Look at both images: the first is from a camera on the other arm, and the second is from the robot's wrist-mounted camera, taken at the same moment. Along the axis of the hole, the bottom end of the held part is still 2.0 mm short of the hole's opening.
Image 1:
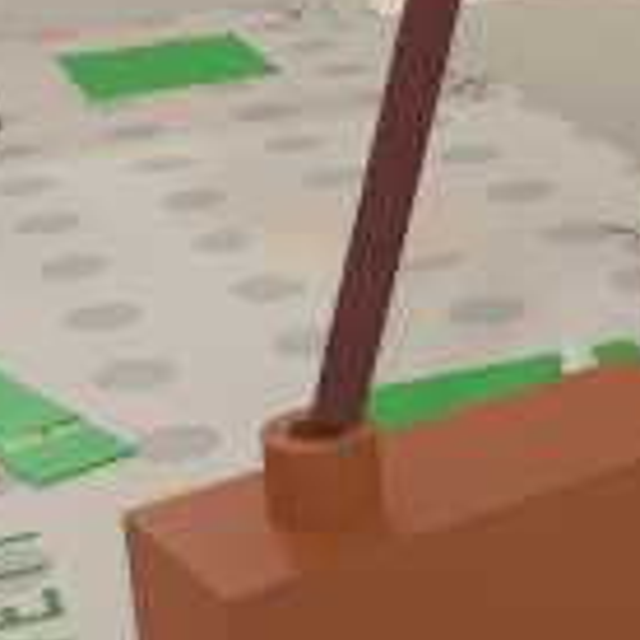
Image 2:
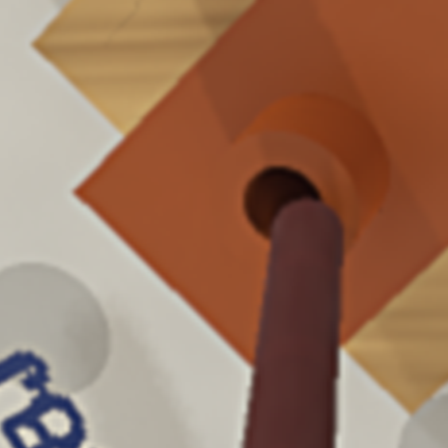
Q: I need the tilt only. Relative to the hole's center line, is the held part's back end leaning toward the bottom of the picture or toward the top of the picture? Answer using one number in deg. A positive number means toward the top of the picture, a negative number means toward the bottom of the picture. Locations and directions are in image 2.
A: +7

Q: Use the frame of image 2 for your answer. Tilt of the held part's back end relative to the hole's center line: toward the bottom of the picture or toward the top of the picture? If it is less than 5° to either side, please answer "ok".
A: up

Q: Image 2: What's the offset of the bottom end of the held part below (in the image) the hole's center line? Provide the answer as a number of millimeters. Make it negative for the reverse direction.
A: +1.3

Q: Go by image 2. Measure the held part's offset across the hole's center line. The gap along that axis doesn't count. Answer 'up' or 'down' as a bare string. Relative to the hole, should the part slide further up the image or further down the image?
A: up

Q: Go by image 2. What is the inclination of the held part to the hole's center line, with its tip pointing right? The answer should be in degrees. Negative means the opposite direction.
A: -15
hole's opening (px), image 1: (318, 428)
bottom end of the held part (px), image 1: (336, 417)
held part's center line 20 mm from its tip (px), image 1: (376, 242)
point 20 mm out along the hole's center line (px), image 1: (302, 254)
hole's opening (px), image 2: (283, 205)
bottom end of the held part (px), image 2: (308, 233)
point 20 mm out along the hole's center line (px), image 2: (200, 307)
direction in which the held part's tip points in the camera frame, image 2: [0.04, -0.18, 0.98]
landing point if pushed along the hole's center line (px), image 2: (315, 224)
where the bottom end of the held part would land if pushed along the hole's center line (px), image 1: (337, 434)

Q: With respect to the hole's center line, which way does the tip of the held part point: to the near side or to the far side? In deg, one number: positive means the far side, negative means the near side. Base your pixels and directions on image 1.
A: -1
